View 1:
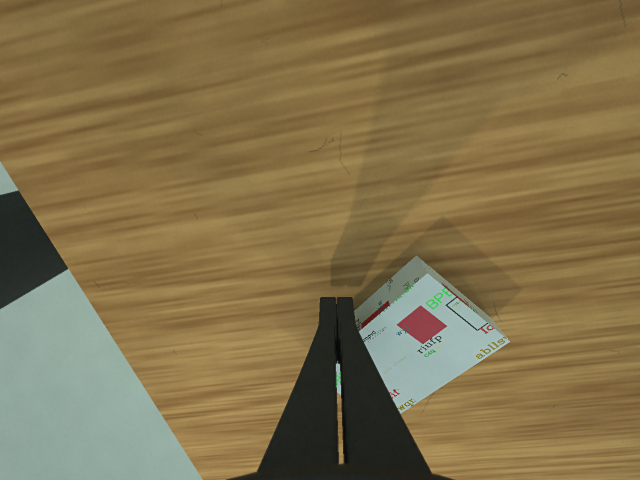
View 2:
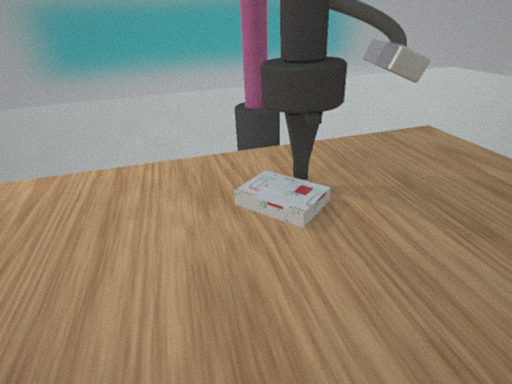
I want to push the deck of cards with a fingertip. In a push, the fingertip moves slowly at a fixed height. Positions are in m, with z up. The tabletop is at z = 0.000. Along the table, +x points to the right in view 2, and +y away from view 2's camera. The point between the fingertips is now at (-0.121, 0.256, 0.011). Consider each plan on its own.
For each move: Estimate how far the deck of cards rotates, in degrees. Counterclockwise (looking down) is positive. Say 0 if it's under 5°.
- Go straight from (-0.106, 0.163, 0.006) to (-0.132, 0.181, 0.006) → -12
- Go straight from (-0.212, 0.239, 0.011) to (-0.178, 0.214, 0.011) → 17
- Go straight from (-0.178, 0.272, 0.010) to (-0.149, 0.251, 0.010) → -18
